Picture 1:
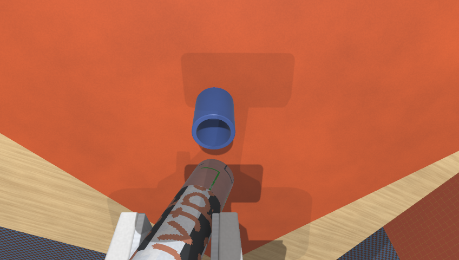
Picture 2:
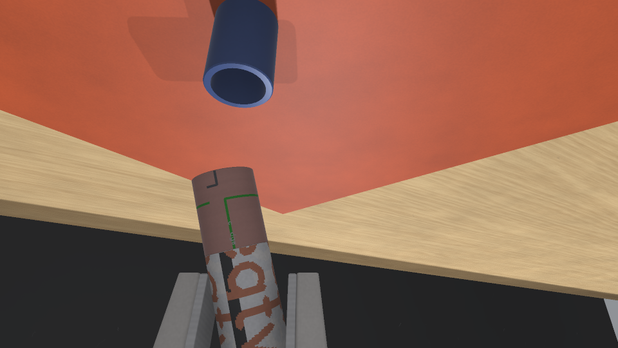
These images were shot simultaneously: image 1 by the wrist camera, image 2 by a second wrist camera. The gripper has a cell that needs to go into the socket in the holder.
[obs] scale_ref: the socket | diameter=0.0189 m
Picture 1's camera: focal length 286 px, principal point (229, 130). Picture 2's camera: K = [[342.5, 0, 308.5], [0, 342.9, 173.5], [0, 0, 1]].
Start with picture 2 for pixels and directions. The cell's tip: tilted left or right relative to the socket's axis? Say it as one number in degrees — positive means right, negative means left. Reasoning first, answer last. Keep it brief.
Tip at (222, 174)
30 mm back along its center line: (242, 274)
If it were straight, that would be at (208, 277)
The difference has a component of 34.1 px right
At about 3.69 px/mm, that's 34.1 / 3.69 = 9.2 mm
Its back end leans asin(9.2 / 30) = 18° that way, so its tip points left
Final answer: -18
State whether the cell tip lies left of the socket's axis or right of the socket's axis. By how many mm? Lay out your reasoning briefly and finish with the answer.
Tip at (222, 174), socket at (238, 87)
Gap along the axis ≈ 33.3 mm
Pushed straight in, it lands at (235, 87)
Its miss has a component of 3.3 px left
Scale that way ≈ 2.99 px/mm
Offset = 3.3 / 2.99 = 1.1 mm
Final answer: 1.1 mm left
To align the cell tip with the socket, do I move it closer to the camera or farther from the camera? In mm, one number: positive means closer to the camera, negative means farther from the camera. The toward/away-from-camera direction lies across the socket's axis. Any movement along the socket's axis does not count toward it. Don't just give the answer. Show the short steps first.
Picture 2: tip at (222, 174), socket at (238, 87)
Picture 1: tip at (214, 176), socket at (213, 133)
Let g be the gap along the axis, d the offset away from picture 2's camera, and s the offset to the right in picture 2
s ≈ -1.1 mm
In picture 2 it looks 26.3 mm out along the axis: 0.78 g + 0.62 d = 26.3
In picture 1 it looks 19.7 mm out along the axis: 0.6 g - 0.79 d - 0.17 s = 19.7
Solving: g = 33.3 mm, d = 0.6 mm
Final answer: 0.6
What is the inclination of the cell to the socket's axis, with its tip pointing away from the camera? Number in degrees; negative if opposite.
-11
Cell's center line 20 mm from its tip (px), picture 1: (199, 202)
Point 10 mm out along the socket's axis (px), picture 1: (213, 144)
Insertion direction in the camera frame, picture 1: [-0.02, -0.59, 0.81]
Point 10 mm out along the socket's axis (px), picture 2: (235, 111)
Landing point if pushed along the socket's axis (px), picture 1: (215, 132)
